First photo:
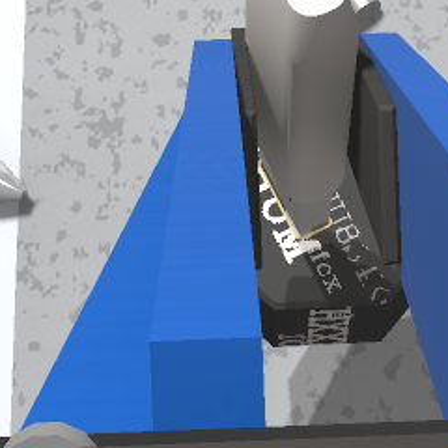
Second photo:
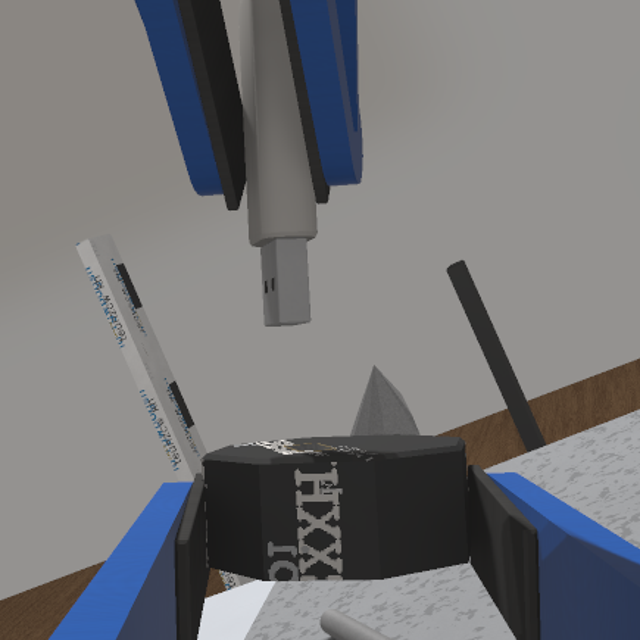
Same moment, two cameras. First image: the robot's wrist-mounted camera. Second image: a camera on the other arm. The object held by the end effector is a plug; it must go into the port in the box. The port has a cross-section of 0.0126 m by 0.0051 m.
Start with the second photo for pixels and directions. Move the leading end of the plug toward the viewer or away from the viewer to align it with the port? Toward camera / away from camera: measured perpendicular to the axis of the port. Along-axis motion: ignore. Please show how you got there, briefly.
The second photo: tip at [286, 324], port at [308, 447]
The first photo: tip at [293, 187], port at [294, 192]
Let g be the gap along the axis, d the offset away from the second photo's camera, and s the offset to the right in the second photo
s ≈ -2.3 mm
In the second photo it looks 17.4 mm out along the axis: 1.0 g + 0.08 d = 17.4
In the first photo it looks 0.6 mm out along the axis: 0.4 g + 0.87 d + 0.27 s = 0.6
Solving: g = 17.9 mm, d = -6.8 mm
Answer: Away
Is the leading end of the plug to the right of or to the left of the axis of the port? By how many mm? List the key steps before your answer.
Tip at [286, 324], port at [308, 447]
Gap along the axis ≈ 18.0 mm
Pushed straight in, it lands at [293, 452]
Its miss has a component of 15.7 px to the left
Scale that way ≈ 6.91 px/mm
Offset = 15.7 / 6.91 = 2.3 mm
Answer: 2.3 mm left
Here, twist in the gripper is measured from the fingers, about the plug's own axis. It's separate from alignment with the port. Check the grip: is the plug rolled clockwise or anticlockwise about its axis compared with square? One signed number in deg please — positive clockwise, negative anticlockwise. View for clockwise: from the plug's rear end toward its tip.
-23
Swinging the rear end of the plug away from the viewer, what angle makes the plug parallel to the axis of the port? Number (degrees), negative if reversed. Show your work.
Tip at [286, 324]
30 mm back along its center line: [276, 119]
If it were straight, that would be at [277, 119]
The difference has a component of 0.0 px toward the viewer
At about 1.43 px/mm, that's 0.0 / 1.43 = 0.0 mm
Its rear end leans asin(0.0 / 30) = 0° that way
Answer: 0
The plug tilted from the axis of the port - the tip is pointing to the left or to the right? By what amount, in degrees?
0 deg
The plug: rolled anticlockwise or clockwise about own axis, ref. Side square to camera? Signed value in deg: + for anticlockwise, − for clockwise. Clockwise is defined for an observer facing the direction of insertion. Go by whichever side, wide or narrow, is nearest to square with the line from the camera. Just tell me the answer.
12
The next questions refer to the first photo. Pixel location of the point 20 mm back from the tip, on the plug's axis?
[296, 117]
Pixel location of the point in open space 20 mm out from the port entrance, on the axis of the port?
[297, 129]
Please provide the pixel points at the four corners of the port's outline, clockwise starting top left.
[258, 161], [290, 147], [331, 223], [298, 238]
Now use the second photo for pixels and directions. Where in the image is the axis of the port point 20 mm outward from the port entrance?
[301, 312]
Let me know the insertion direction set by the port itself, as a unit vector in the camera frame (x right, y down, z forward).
[0.05, 0.99, -0.11]
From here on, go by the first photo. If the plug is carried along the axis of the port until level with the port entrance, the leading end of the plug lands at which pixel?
[291, 241]
